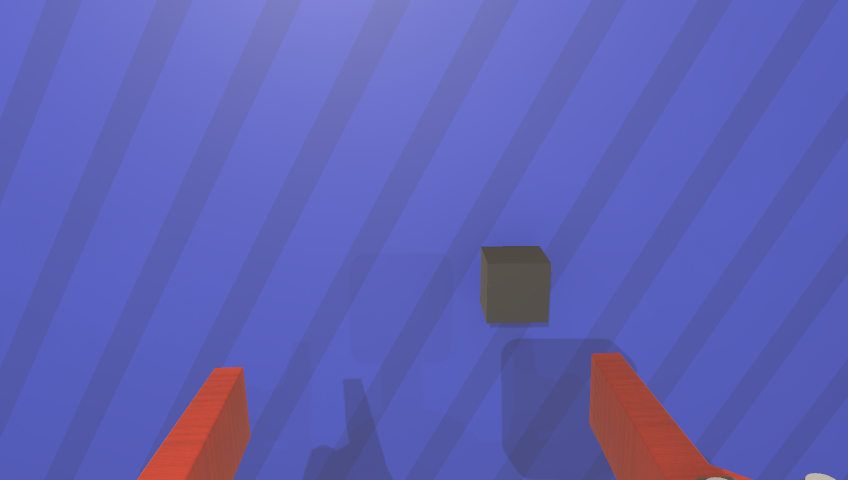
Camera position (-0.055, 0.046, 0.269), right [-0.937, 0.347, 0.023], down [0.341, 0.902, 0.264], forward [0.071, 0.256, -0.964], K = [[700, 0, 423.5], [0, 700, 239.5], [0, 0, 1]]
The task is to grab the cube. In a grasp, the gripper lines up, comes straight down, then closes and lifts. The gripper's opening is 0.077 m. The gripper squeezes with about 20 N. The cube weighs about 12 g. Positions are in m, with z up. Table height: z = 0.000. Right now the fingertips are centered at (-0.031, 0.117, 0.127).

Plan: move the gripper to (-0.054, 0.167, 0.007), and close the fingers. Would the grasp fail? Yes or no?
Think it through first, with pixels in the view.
Open fingertips: (416, 343) and (606, 336)
Their height above the table: 0.007 m
Way in: clear.
Between the pads: nothing. They close 0.005 m to the side of it.
Answer: Yes
